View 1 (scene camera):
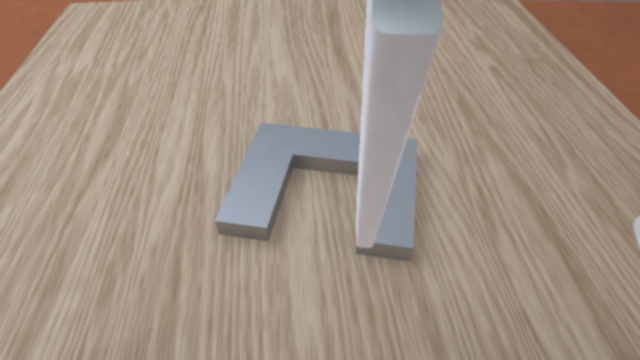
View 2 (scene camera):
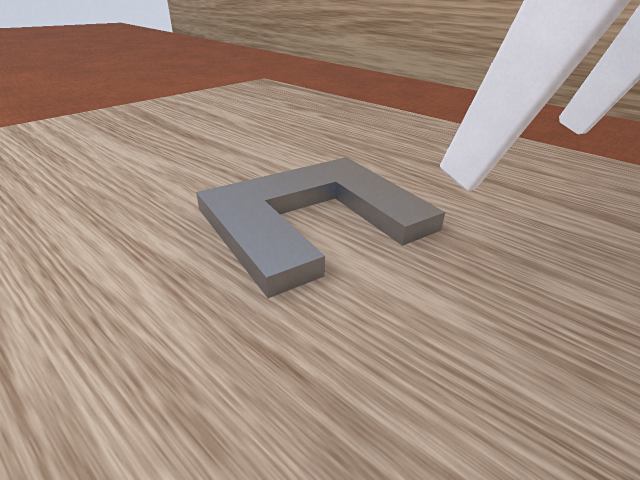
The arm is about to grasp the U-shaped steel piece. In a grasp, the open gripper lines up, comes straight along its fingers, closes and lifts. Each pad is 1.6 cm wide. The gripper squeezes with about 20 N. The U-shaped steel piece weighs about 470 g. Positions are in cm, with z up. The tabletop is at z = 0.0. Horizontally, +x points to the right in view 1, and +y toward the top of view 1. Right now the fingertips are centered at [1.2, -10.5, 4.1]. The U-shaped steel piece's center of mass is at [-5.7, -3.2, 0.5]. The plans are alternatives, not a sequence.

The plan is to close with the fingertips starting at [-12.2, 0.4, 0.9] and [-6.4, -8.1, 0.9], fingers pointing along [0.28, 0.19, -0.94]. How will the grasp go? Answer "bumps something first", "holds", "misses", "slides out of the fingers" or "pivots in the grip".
slides out of the fingers

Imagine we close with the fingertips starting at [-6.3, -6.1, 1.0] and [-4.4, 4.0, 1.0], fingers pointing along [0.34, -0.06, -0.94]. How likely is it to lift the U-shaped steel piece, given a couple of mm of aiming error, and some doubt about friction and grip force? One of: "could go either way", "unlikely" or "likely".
likely

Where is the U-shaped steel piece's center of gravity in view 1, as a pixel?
[327, 175]

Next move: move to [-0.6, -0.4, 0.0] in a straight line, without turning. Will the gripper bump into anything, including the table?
Yes

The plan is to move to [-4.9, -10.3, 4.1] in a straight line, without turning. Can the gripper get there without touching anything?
Yes.

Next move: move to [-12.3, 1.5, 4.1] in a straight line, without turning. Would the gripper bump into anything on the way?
No.
